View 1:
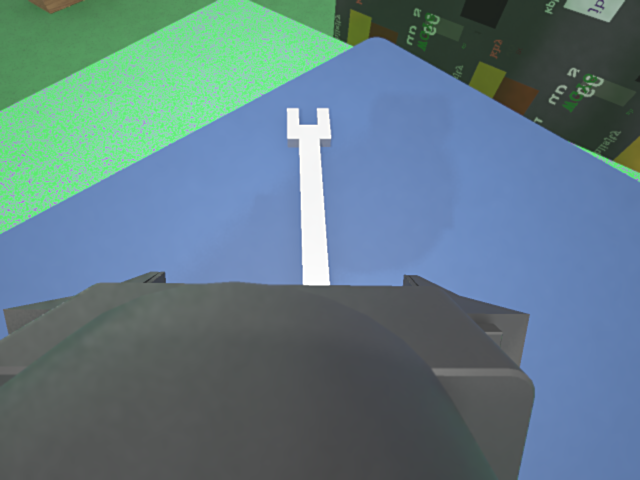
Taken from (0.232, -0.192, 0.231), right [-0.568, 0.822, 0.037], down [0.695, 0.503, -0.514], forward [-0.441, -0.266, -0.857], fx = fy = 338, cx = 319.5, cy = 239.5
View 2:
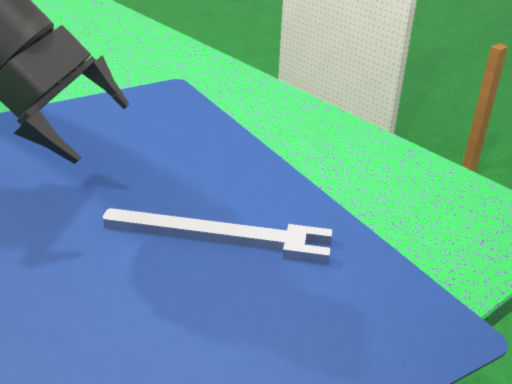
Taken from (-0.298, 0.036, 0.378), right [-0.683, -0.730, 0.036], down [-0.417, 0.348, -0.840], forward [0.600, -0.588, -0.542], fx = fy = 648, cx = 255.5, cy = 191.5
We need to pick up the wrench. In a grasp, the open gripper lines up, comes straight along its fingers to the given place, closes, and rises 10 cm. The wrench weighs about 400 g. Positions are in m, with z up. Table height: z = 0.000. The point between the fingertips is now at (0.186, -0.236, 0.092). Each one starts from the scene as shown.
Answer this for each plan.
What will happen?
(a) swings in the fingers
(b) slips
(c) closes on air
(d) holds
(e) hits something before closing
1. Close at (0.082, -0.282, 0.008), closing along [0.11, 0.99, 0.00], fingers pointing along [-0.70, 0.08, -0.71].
b
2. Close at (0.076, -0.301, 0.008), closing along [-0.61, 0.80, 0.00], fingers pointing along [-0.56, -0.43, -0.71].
d
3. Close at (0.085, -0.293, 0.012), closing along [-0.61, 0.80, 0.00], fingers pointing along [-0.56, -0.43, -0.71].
d
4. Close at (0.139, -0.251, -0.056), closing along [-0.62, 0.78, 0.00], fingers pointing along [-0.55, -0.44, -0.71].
e
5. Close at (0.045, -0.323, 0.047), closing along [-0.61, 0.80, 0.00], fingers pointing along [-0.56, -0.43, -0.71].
c
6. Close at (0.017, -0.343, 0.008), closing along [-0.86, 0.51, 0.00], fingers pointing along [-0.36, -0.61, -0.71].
a
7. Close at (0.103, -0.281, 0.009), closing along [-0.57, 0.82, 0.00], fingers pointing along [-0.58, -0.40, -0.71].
d
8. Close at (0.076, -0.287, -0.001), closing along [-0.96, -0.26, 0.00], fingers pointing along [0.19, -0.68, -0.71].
e
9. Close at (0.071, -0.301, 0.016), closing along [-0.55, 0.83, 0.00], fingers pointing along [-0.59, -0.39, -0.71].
c
